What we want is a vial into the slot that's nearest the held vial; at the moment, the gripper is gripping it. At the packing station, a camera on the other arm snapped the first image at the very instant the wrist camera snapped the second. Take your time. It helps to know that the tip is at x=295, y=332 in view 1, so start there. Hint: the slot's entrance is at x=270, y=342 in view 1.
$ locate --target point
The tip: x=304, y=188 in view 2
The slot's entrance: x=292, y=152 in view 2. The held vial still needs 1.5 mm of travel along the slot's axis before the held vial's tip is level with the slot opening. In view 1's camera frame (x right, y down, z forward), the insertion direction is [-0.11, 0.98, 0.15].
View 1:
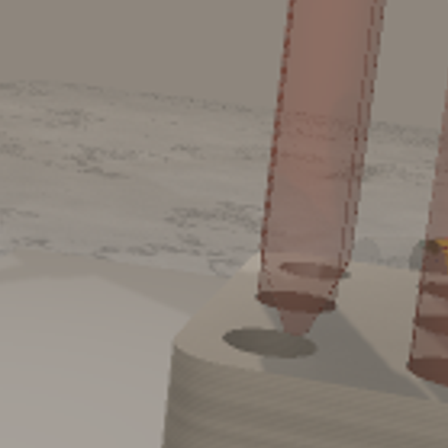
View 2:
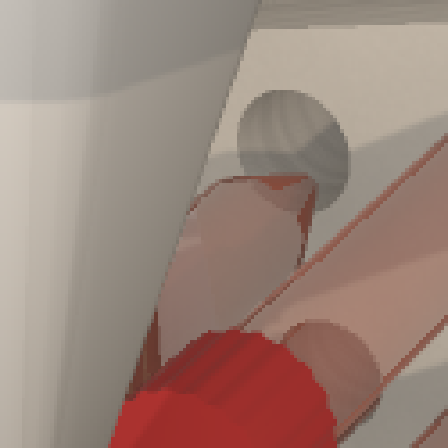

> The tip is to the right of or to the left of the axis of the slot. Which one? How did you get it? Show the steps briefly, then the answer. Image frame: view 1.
Tip at x=295, y=332, slot at x=270, y=342
Gap along the axis ≈ 1.5 mm
Pushed straight in, it lands at x=293, y=342
Its miss has a component of 23.4 px to the right
Scale that way ≈ 7.7 px/mm
Offset = 23.4 / 7.7 = 3.0 mm
Answer: right
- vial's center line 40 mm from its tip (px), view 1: x=333, y=25
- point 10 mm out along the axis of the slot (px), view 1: x=279, y=268
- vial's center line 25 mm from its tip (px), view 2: x=167, y=307
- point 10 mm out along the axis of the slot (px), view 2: x=239, y=197
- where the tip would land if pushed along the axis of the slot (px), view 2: x=311, y=181
